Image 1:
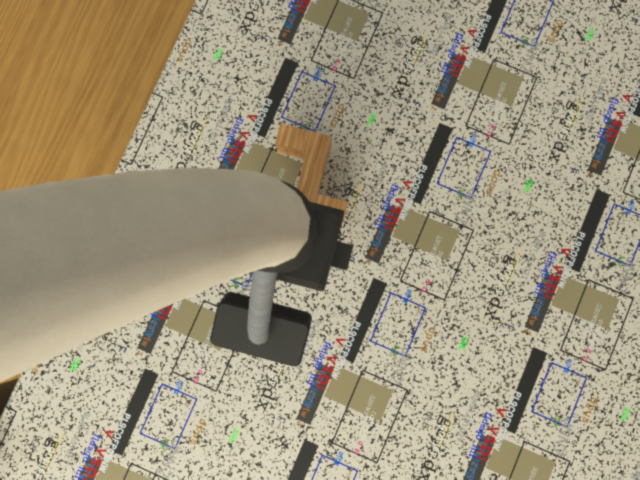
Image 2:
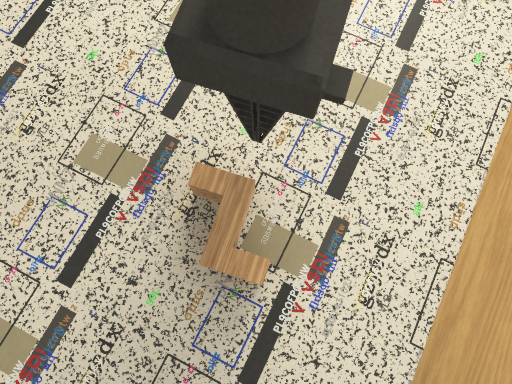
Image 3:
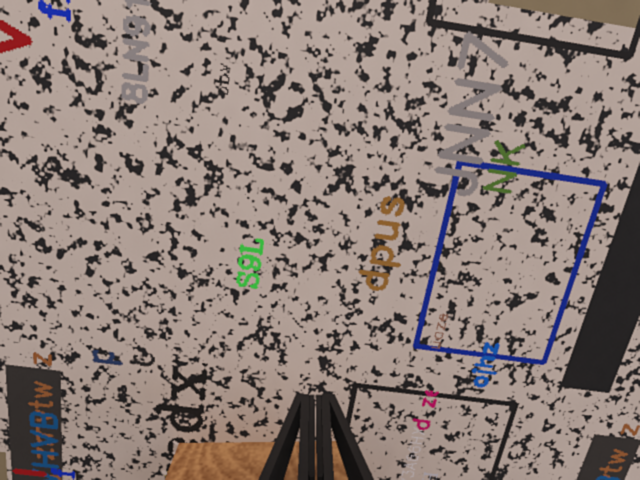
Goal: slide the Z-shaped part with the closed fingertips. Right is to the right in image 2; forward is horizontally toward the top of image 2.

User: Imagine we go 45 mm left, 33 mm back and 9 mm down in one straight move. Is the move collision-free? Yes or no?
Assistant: No
